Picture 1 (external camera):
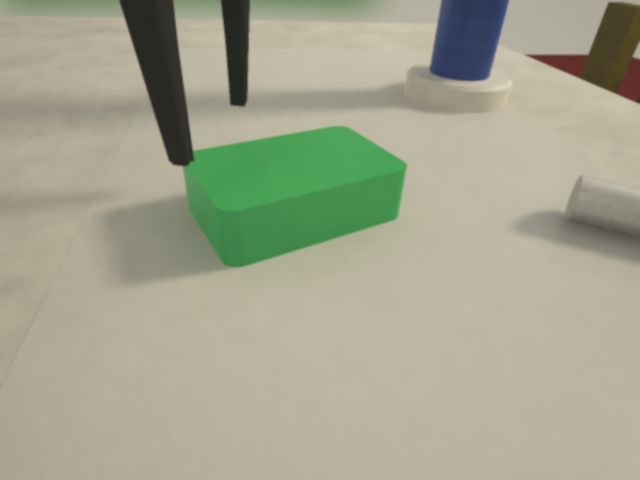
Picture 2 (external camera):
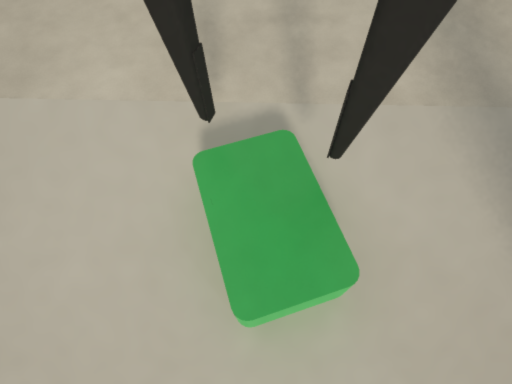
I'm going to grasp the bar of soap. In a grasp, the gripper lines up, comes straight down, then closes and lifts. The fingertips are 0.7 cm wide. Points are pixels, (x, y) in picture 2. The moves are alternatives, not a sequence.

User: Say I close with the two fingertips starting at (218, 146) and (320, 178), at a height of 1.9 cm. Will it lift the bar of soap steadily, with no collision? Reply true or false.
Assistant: false

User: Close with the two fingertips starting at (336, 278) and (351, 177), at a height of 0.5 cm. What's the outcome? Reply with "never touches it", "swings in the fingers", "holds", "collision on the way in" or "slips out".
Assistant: collision on the way in
